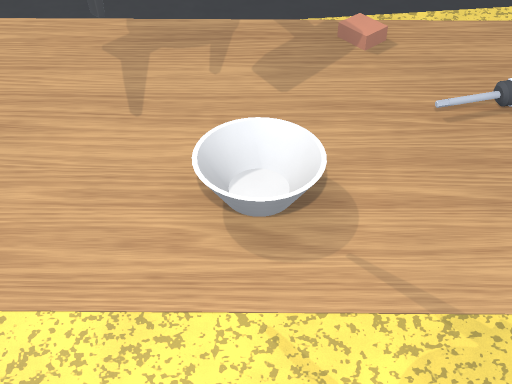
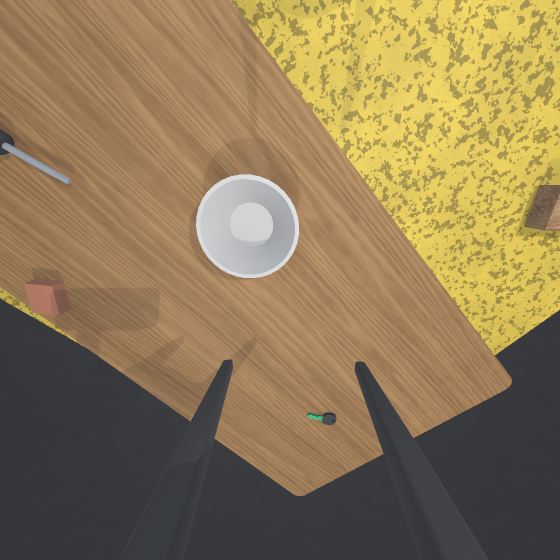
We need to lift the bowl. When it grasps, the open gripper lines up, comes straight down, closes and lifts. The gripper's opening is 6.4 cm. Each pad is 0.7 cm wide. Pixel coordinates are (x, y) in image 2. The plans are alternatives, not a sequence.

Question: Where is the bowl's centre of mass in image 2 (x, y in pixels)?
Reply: (250, 226)

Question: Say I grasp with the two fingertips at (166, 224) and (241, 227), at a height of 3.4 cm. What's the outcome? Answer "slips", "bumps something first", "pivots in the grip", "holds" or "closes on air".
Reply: closes on air

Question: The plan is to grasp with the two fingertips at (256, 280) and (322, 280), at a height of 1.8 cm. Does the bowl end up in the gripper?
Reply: No
